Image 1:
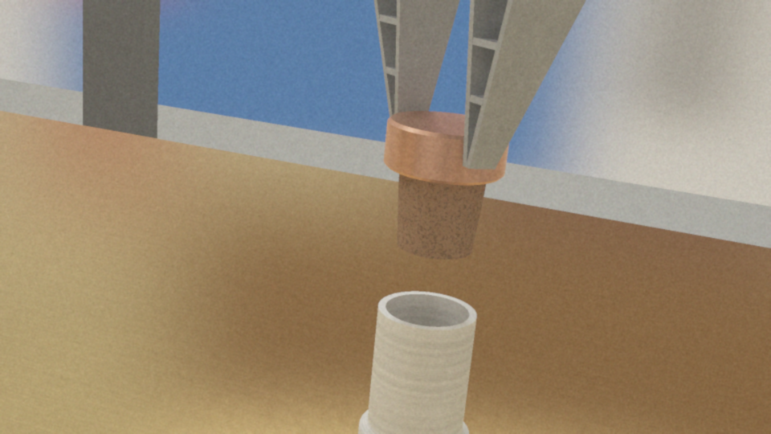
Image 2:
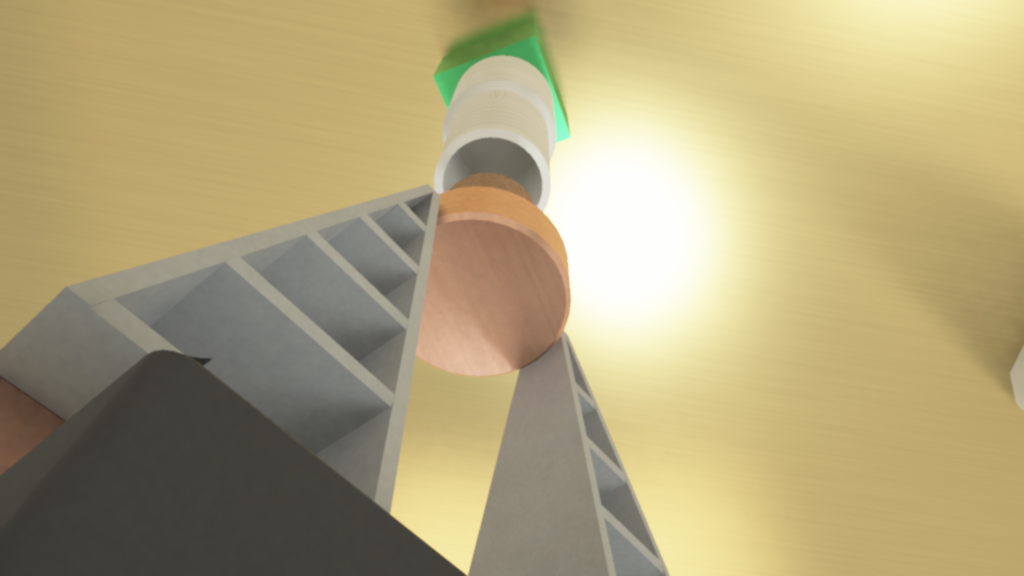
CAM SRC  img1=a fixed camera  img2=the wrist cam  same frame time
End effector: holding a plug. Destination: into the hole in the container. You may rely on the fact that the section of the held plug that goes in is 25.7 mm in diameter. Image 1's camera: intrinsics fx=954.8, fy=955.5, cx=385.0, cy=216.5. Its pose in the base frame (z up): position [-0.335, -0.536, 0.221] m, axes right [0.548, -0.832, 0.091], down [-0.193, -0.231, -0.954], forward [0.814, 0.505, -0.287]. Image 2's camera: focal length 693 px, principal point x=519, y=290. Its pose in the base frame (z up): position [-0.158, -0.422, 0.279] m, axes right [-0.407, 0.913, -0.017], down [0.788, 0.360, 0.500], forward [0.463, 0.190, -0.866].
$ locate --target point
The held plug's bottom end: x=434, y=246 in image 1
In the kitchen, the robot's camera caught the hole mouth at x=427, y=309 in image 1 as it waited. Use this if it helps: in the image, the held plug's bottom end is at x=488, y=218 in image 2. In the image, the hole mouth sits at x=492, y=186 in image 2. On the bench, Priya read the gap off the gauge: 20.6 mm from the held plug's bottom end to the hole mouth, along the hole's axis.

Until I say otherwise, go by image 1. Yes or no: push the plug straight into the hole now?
Yes. It's lined up and straight, so slide it straight in.
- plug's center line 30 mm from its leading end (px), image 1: x=445, y=150
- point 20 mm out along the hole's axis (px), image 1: x=434, y=248
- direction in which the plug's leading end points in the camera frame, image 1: [-0.10, 0.95, 0.29]
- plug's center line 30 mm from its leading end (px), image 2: x=478, y=281
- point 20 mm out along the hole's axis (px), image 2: x=488, y=217
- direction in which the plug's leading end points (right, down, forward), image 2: [0.02, -0.50, 0.87]
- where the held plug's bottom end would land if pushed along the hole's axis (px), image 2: x=492, y=186
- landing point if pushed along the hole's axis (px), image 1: x=427, y=309
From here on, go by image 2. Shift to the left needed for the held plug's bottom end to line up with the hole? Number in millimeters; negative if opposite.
0
